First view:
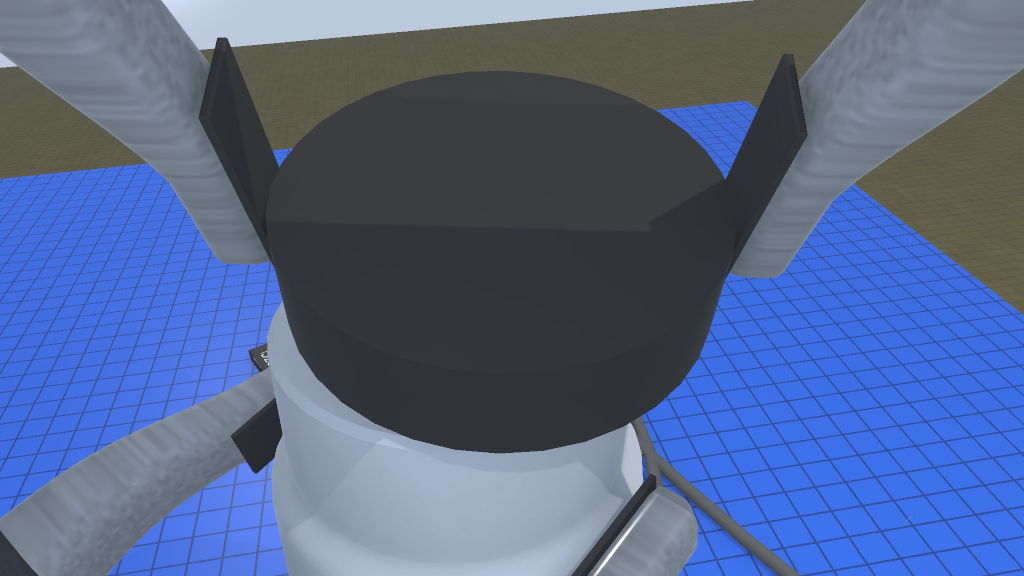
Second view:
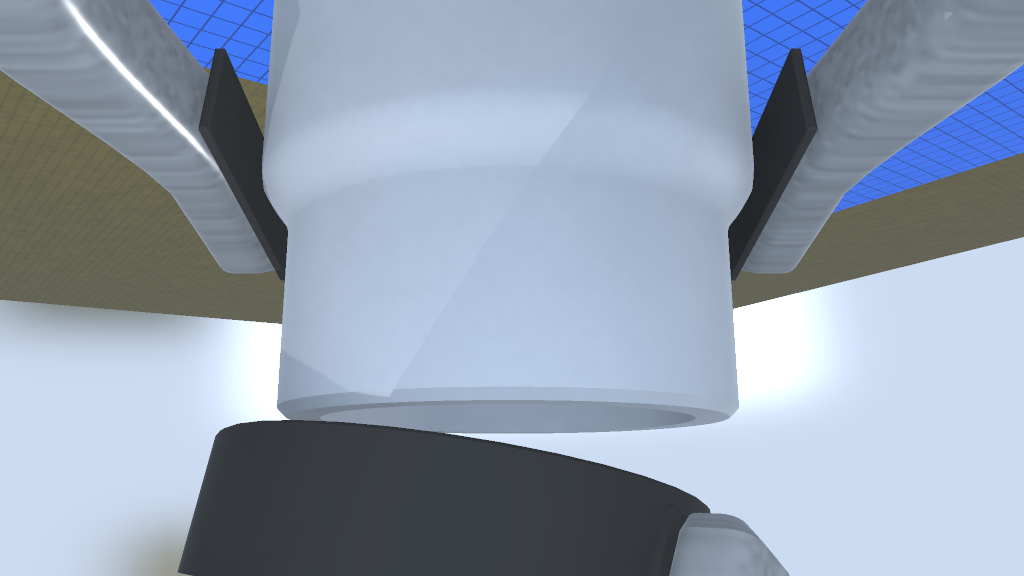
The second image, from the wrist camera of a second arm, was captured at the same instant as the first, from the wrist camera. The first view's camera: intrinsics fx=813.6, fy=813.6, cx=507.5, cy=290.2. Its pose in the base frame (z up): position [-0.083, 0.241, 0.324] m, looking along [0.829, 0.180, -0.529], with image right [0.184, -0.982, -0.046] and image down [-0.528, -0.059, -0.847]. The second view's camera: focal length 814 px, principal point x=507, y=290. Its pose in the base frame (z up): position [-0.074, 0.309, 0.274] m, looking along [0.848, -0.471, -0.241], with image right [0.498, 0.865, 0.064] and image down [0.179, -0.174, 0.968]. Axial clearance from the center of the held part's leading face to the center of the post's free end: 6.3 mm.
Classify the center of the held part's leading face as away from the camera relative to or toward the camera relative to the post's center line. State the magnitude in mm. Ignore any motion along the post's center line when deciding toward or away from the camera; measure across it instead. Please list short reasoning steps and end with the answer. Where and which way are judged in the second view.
The second view: leading end at x=463, y=482, post at x=507, y=421
The first view: leading end at x=500, y=275, post at x=454, y=314
Let g be the gap along the axis, d the offset away from the second view's camera, and s the offset to the right in the second view
s ≈ -4.7 mm
In the second view it looks 6.6 mm out along the axis: 1.0 g + 0.07 d = 6.6
In the first view it looks 5.8 mm across the axis (right is positive): 0.72 d - 0.69 s = 5.8
Solving: g = 6.4 mm, d = 3.6 mm
Final answer: Away, 3.6 mm
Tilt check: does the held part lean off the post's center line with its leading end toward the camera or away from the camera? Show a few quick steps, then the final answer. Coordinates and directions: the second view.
If it were straight, the held part would be seen about 90° from end-on
It's seen about 82° from end-on
Its back end leans 90 - 82 = 8° toward the camera, so its leading end points away from the camera
Final answer: Away
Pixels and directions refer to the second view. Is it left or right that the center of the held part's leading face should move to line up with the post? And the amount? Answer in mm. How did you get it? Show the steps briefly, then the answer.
Leading end at x=463, y=482, post at x=507, y=421
Gap along the axis ≈ 6.3 mm
Pushed straight on, it lands at x=464, y=423
Its miss has a component of 43.6 px left
Scale that way ≈ 9.3 px/mm
Offset = 43.6 / 9.3 = 4.7 mm
Final answer: Right, 4.7 mm
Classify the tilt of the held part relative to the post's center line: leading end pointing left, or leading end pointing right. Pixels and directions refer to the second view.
Right
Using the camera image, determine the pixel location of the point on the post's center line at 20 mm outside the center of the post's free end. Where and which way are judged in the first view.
x=450, y=173
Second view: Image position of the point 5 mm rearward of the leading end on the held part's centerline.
x=455, y=530
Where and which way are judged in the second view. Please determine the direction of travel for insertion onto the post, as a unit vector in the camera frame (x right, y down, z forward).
[0.00, -0.97, 0.23]
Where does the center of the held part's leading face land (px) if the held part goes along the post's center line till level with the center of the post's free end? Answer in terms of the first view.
x=500, y=317
